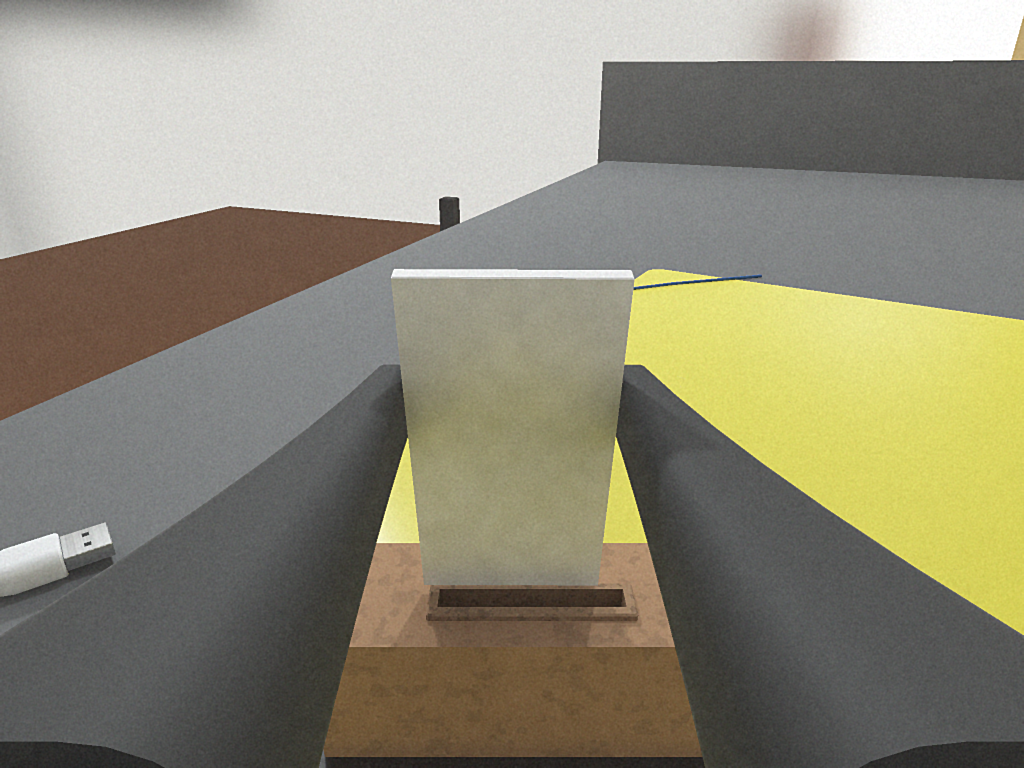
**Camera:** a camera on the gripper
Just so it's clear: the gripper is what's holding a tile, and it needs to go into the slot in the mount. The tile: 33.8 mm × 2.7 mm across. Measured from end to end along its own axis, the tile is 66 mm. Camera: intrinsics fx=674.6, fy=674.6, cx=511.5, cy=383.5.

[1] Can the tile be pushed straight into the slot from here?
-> No. Swing the tile's rear end 10° to the far side, pivoting on its tip. Move the tile 4.0 mm right and 2.9 mm to the near side. Then guide it straight in.
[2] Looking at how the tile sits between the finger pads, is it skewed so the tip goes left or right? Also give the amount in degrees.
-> 0°
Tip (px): (511, 580)
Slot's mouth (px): (531, 597)
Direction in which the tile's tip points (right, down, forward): [0.00, 0.82, 0.57]
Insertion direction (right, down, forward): [0.00, 0.91, 0.42]
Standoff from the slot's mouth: 1.8 mm
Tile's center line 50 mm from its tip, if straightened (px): (510, 342)
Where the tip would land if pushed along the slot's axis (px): (511, 587)
